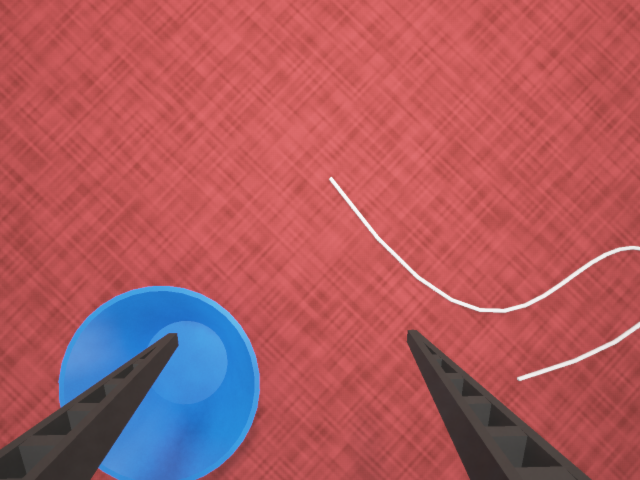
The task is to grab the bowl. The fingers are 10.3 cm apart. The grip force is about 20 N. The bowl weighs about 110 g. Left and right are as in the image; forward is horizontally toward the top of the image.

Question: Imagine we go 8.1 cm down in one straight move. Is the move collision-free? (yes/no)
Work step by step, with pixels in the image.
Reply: Path of the gripper's tip: (293, 337) to (301, 303)
Height above the table: 11.5 cm to 3.3 cm
After 7.0 cm, a finger hits the bowl at (224, 312).
Answer: no
